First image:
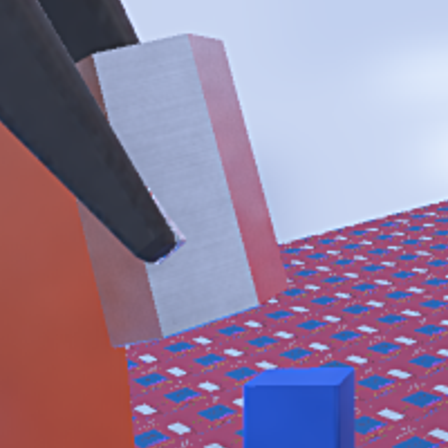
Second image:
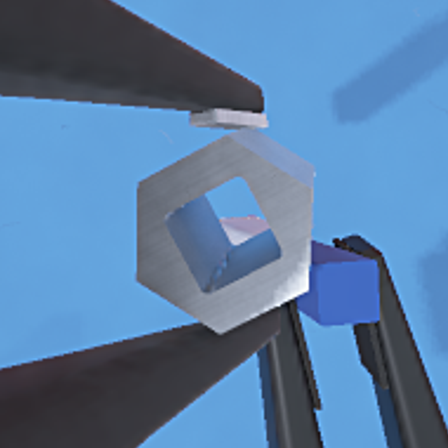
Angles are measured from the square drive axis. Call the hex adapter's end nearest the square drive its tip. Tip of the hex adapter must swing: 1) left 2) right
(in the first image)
1

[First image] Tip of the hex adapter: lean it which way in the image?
Left

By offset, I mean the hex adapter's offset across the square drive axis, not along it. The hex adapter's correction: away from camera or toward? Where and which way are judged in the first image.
Toward the camera.

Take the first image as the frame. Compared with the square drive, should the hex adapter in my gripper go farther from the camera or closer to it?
It should go closer to the camera.

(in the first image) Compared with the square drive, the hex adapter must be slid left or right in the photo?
Right

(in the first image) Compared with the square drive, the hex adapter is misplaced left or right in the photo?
Left

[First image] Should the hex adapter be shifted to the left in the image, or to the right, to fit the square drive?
It should be shifted to the right.
